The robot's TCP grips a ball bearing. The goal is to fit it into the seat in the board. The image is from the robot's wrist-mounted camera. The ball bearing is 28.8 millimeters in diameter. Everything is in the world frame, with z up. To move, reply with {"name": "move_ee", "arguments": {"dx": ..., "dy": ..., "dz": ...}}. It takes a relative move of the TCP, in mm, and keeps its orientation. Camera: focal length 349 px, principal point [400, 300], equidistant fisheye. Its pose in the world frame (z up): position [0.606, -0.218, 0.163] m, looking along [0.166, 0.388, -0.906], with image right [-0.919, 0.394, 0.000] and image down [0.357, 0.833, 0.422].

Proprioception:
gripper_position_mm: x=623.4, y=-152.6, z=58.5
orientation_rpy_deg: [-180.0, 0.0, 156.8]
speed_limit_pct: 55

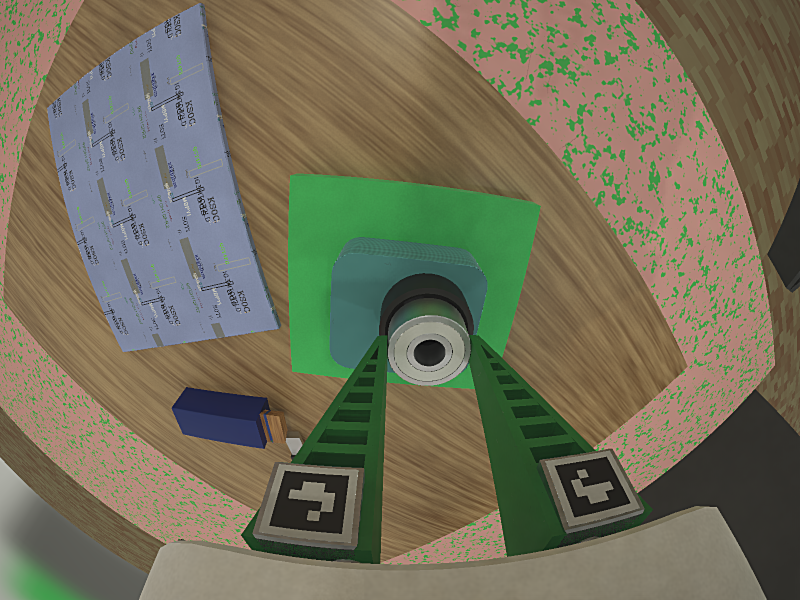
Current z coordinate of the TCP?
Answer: 58.5 mm
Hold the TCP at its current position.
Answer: {"name": "move_ee", "arguments": {"dx": 0.0, "dy": 0.0, "dz": 0.0}}
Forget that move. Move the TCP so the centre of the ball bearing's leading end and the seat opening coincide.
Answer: {"name": "move_ee", "arguments": {"dx": 0.0, "dy": 0.0, "dz": -0.9}}
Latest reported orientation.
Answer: [-180.0, 0.0, 156.8]
